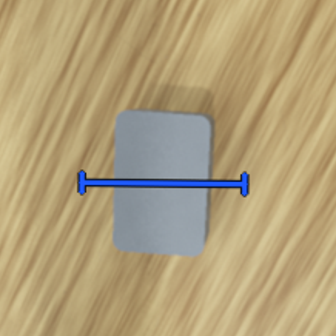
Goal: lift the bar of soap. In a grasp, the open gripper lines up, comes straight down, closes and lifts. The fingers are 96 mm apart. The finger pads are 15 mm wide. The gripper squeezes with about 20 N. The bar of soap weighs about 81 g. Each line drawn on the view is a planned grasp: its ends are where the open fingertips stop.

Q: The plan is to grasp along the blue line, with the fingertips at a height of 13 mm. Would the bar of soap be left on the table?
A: No
